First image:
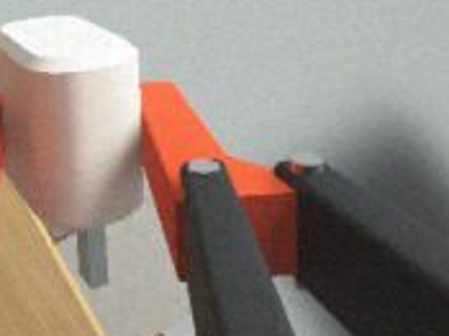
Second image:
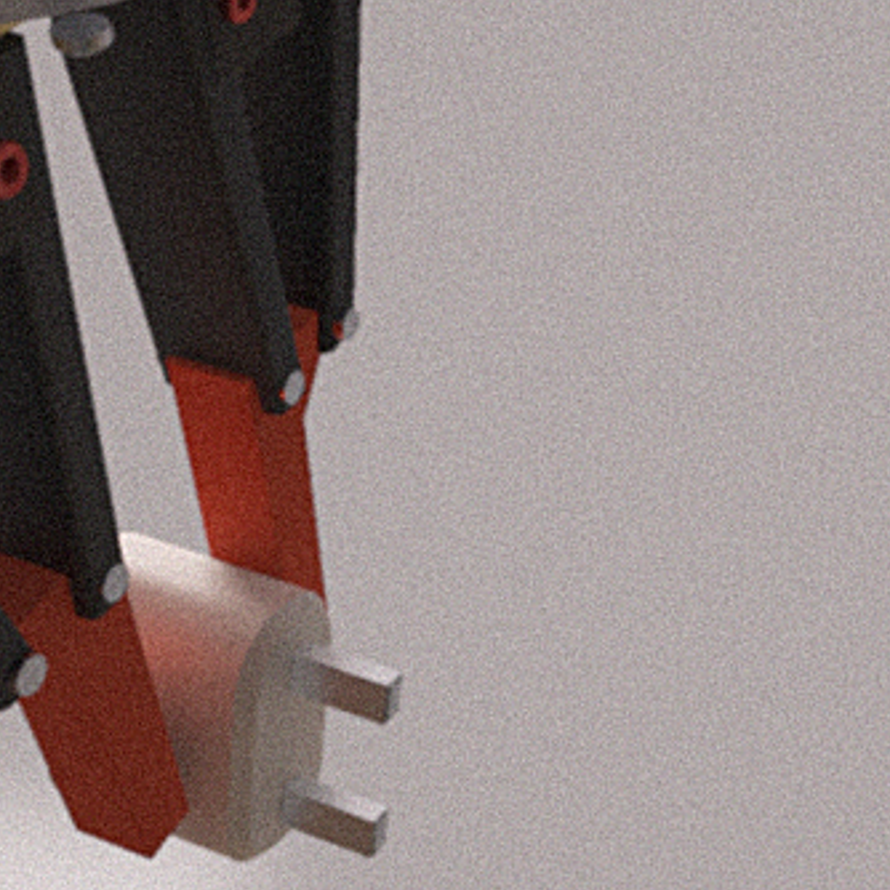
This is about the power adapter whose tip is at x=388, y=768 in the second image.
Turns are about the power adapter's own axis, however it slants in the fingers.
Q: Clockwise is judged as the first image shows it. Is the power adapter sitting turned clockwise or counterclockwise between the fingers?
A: Counterclockwise
